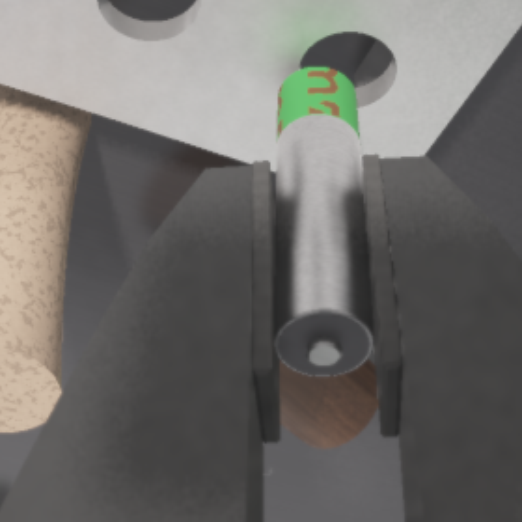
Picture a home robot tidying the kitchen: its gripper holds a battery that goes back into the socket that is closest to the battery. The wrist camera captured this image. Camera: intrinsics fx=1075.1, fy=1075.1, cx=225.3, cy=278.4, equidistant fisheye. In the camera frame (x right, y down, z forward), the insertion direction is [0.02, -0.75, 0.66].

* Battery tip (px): [316, 97]
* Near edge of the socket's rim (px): [344, 31]
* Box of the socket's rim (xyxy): [298, 31, 396, 109]
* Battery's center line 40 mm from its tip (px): [323, 318]
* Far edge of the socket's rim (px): [350, 109]
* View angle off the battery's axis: 35 deg
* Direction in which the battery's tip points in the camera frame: [0.05, -0.71, 0.71]
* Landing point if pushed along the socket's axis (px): [316, 88]
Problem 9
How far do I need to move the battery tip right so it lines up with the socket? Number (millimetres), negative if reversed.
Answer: 4
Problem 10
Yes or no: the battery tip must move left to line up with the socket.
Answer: No
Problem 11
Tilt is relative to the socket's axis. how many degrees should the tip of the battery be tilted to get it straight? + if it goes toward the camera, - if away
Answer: +4°
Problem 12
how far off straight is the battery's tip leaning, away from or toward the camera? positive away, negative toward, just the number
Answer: +4°
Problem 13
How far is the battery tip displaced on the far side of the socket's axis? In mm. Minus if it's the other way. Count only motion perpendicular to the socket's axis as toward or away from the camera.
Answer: 2
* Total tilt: 4 deg
